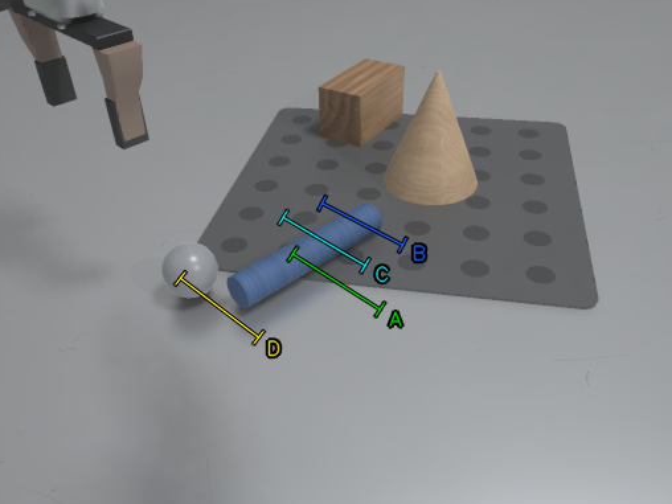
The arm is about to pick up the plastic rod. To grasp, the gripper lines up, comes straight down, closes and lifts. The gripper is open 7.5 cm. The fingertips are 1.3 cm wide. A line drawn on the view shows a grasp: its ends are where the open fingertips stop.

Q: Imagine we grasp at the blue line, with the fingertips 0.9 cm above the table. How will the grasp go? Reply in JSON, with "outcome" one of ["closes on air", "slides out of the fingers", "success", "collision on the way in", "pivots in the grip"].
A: {"outcome": "success"}
